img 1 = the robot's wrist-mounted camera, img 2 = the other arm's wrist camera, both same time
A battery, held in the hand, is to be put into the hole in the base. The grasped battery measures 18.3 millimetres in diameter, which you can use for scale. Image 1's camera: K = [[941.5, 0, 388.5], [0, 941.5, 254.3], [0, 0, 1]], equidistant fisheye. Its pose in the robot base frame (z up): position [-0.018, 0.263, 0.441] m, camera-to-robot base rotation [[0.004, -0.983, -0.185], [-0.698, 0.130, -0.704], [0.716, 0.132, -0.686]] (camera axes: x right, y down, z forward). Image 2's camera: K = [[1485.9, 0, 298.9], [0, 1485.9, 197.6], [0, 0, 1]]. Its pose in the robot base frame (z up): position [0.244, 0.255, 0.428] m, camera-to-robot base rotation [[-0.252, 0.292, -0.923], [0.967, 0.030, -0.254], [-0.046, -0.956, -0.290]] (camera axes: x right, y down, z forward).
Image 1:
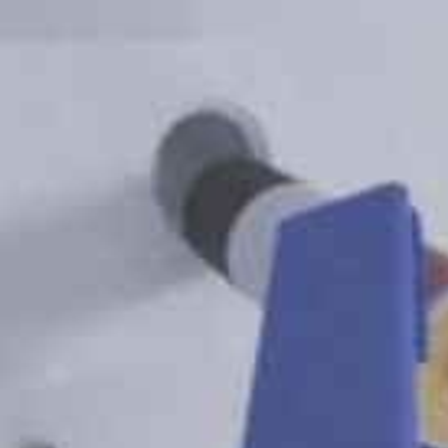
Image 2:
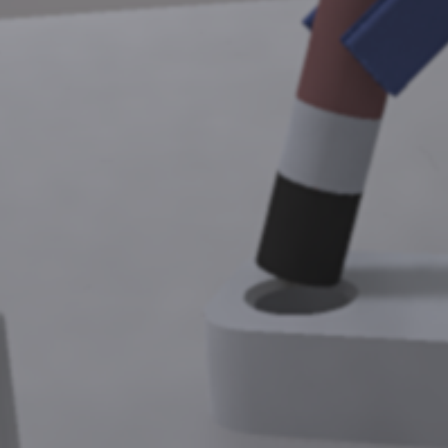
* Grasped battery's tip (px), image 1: x=235, y=212
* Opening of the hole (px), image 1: x=213, y=172
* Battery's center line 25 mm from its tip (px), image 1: x=303, y=257
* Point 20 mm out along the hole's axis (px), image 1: x=295, y=182
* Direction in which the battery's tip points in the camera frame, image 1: [-0.51, -0.28, 0.82]
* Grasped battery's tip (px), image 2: x=297, y=272
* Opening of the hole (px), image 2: x=301, y=294
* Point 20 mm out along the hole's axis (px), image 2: x=296, y=201
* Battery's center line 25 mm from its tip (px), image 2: x=325, y=158
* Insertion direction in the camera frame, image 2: [0.05, 0.96, 0.29]
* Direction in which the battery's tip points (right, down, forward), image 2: [-0.24, 0.94, 0.23]
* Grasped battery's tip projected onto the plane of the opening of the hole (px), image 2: x=297, y=283
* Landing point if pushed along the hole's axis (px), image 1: x=226, y=210
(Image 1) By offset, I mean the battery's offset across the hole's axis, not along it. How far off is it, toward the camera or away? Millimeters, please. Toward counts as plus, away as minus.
-3.6 mm
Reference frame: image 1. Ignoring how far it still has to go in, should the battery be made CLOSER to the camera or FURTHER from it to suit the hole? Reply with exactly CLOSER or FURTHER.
CLOSER
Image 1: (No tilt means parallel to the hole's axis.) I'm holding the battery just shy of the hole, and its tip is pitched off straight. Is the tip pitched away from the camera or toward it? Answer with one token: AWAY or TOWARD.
AWAY
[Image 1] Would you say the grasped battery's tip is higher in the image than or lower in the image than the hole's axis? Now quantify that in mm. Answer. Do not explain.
5.7 mm lower
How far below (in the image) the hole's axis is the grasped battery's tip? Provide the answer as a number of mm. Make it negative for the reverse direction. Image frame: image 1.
5.7
